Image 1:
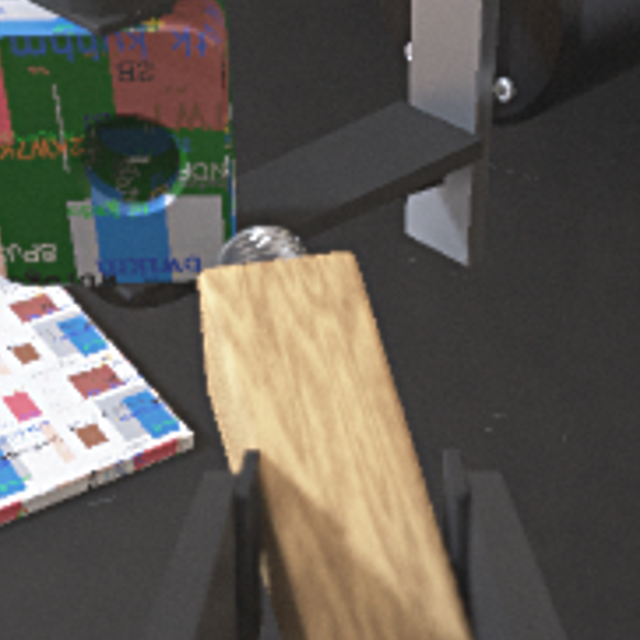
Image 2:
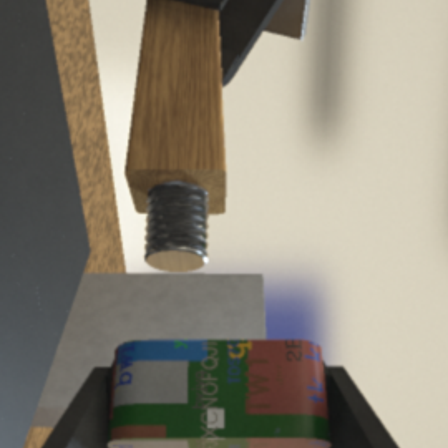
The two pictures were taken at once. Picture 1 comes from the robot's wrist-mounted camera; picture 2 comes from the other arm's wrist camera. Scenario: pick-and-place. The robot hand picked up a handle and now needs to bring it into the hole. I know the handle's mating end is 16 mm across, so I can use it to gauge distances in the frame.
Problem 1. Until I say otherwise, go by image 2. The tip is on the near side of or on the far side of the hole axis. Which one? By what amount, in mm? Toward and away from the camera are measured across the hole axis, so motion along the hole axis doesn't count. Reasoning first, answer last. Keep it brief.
Image 2: tip at (175, 262), hole at (217, 364)
Image 1: tip at (261, 263), hole at (130, 165)
Let g be the gap along the axis, d the offset away from image 2's camera, and s the offset to the right in image 2
s ≈ -10.8 mm
In image 2 it looks 24.7 mm out along the axis: 0.94 g - 0.34 d - 0.01 s = 24.7
In image 1 it looks 24.4 mm across the axis (right is positive): -0.96 d - 0.27 s = 24.4
Solving: g = 18.1 mm, d = -22.4 mm
=> 22.4 mm to the near side
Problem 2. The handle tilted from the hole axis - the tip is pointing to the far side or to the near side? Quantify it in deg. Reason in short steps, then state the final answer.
Tip at (175, 262)
50 mm back along its center line: (181, 90)
If it were straight, that would be at (180, 108)
The difference has a component of 20.3 px to the near side
At about 2.65 px/mm, that's 20.3 / 2.65 = 7.7 mm
Its rear end leans asin(7.7 / 50) = 9° that way, so its tip points to the far side
=> 9° to the far side
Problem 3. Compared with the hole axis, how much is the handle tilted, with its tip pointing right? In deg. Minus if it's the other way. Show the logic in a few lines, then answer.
Tip at (175, 262)
50 mm back along its center line: (181, 90)
If it were straight, that would be at (180, 108)
The difference has a component of 1.7 px right
At about 3.6 px/mm, that's 1.7 / 3.6 = 0.5 mm
Its rear end leans asin(0.5 / 50) = 1° that way, so its tip points left
=> -1
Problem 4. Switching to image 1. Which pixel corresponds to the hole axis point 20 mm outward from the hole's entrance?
(120, 224)
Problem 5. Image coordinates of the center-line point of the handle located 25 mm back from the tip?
(287, 349)
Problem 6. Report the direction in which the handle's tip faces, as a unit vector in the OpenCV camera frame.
[-0.19, -0.54, 0.82]
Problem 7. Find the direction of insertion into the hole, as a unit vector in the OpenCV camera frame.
[-0.04, -0.56, 0.83]
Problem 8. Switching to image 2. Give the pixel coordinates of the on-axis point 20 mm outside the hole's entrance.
(216, 296)
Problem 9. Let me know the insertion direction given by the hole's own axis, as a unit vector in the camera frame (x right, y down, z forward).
[-0.01, 0.88, -0.48]
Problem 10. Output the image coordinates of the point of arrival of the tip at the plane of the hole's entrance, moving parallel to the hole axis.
(173, 330)
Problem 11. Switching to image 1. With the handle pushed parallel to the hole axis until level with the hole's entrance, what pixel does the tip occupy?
(260, 208)
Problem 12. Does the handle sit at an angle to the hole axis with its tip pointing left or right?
left
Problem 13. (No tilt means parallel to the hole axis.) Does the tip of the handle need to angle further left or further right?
Further right
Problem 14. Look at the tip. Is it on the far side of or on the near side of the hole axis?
far side
